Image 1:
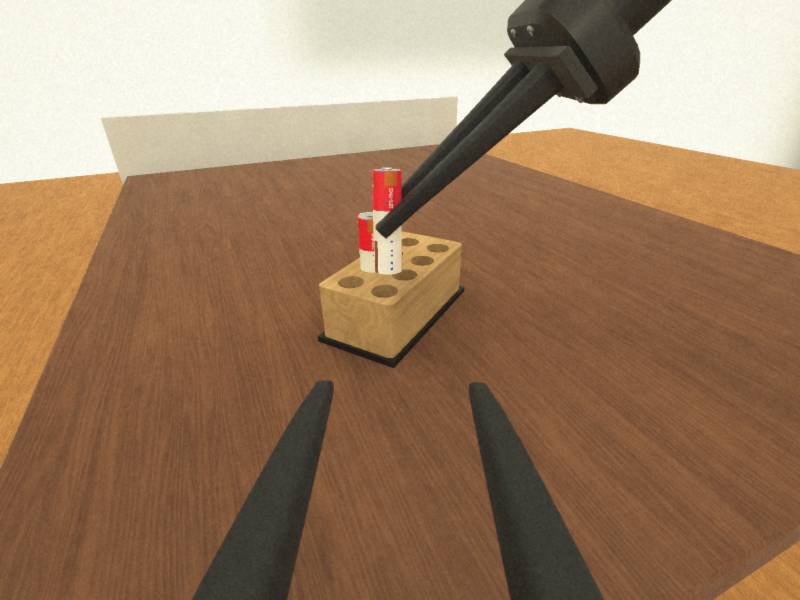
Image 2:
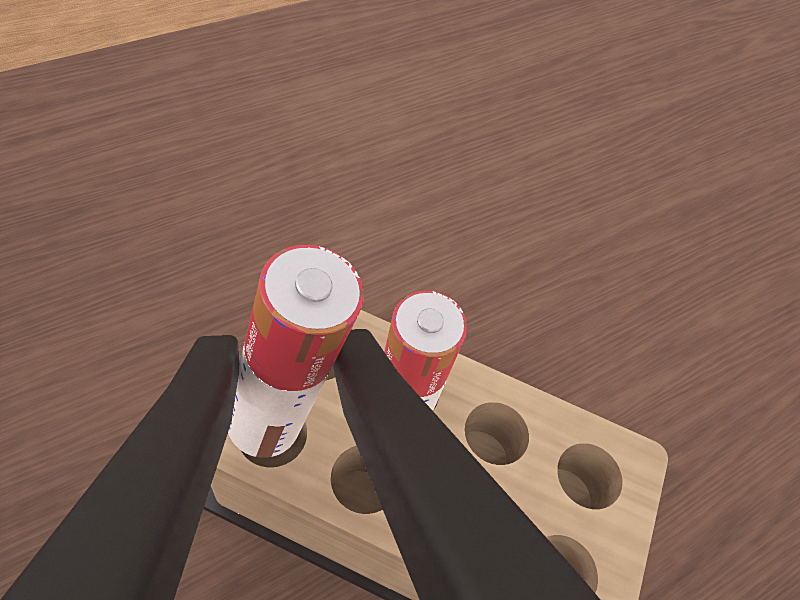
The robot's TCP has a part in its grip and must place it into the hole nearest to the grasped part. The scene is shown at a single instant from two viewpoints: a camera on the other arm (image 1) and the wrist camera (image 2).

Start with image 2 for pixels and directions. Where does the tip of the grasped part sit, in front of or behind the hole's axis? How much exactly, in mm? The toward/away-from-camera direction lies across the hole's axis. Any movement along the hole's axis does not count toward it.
3 mm in front

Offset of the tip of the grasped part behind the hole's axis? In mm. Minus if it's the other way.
-3

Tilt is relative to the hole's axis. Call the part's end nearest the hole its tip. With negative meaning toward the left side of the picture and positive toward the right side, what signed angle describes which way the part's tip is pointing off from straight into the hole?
-10°

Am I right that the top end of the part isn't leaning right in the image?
No
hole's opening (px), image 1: [384, 291]
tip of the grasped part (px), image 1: [388, 271]
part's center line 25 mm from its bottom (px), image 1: [387, 233]
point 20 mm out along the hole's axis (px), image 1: [383, 264]
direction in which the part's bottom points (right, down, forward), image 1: [0.00, 0.94, 0.34]
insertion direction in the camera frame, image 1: [0.02, 0.87, 0.50]
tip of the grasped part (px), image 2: [263, 422]
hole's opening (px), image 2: [272, 433]
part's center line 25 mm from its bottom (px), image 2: [278, 381]
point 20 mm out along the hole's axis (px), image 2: [269, 405]
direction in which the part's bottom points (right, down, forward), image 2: [-0.30, 0.51, 0.81]
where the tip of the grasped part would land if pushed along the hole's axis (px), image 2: [266, 444]
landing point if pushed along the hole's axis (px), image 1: [388, 292]

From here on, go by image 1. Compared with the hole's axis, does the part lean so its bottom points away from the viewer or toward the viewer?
toward

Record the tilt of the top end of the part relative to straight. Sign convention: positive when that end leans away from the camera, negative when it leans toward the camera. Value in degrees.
10°
